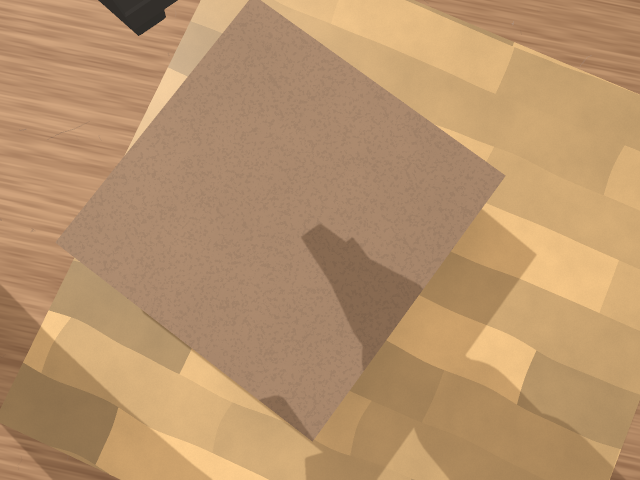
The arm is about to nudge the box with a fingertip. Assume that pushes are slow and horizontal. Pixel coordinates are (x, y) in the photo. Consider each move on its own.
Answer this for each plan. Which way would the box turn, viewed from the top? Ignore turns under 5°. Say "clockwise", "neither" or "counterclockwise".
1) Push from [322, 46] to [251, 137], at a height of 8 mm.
counterclockwise
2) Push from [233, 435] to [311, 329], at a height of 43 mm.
counterclockwise
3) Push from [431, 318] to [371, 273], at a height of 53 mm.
neither
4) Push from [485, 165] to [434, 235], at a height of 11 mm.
clockwise
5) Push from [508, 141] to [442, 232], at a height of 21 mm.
clockwise
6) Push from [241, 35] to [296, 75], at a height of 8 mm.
clockwise
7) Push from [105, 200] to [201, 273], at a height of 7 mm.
counterclockwise
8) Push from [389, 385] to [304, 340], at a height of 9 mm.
clockwise
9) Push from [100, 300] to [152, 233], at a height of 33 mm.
clockwise
